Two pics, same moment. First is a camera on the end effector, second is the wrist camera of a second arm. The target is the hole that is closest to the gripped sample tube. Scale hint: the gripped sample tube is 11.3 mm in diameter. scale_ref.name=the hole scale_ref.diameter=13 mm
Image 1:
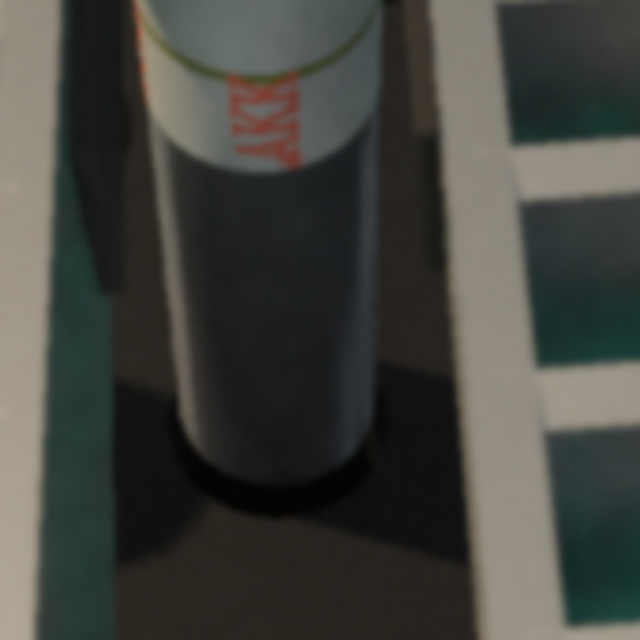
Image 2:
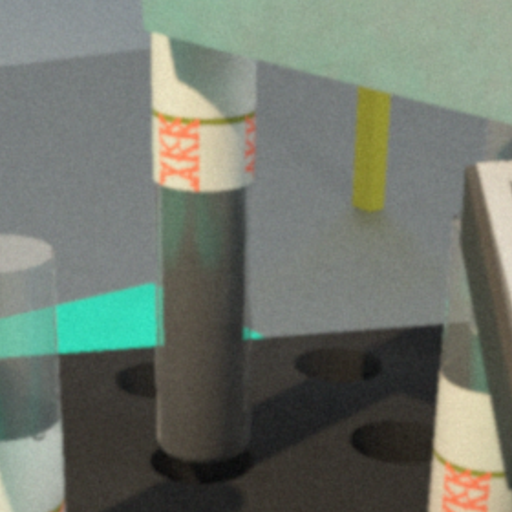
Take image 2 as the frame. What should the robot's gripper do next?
It's lined up and straight, so slide it straight in.
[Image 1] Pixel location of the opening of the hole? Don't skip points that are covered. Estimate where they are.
[278, 419]
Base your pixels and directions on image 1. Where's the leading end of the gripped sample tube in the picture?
[277, 404]
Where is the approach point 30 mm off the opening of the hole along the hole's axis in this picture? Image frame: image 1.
[266, 138]
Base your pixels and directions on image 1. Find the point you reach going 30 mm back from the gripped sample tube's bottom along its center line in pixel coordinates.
[264, 115]
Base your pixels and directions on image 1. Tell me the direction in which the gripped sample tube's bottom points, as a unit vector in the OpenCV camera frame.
[0.00, 0.55, 0.83]
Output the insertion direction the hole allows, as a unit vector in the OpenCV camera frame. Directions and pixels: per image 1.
[0.00, 0.55, 0.83]
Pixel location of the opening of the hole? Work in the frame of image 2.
[201, 460]
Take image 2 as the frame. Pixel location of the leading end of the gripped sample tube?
[203, 443]
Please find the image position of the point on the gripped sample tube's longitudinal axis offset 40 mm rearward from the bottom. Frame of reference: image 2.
[204, 120]
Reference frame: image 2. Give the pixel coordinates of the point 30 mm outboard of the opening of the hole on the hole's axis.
[203, 227]
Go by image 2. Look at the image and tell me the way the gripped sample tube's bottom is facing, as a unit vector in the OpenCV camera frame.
[-0.02, 0.90, 0.43]
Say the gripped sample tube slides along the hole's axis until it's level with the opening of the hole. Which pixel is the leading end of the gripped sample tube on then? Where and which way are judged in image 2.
[203, 460]
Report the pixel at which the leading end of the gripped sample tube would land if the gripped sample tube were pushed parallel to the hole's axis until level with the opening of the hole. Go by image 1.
[278, 423]
